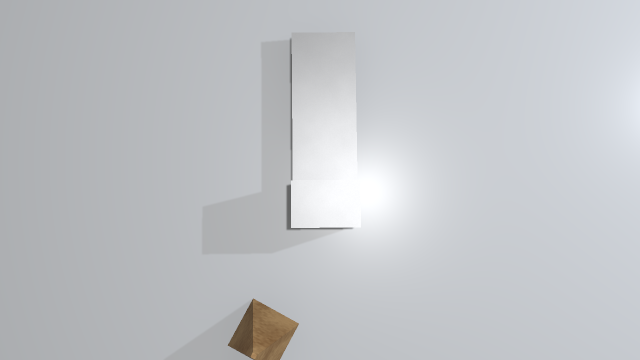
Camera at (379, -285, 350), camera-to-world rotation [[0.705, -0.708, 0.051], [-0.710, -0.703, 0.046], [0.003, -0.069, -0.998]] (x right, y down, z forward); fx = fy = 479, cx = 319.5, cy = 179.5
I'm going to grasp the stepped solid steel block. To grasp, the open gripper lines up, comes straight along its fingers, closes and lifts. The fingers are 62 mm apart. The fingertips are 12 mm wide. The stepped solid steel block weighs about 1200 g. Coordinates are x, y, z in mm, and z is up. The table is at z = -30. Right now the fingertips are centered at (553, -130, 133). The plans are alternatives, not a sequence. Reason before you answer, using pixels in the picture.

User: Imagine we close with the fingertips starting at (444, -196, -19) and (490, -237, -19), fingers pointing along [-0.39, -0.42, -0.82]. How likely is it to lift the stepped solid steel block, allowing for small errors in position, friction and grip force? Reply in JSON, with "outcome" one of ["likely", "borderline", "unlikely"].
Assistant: Open fingertips: (296, 73) and (375, 69)
Their height above the table: 11 mm
Way in: a finger hits the stepped solid steel block at (293, 61).
Answer: {"outcome": "unlikely"}

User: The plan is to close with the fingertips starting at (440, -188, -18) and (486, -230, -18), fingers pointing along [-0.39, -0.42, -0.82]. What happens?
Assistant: Open fingertips: (285, 70) and (364, 66)
Their height above the table: 12 mm
Way in: clear.
The fingers overlap it by 8 mm from their tips.
Width at the pads: 50 mm
Once gripped, the pads press on it about 5° from head-on.
Weight: about 1200 g
Center of mass: (324, 149)
That's more twist than the pads can resist.
Answer: It swings in the fingers, since they grip too far from its center of mass.
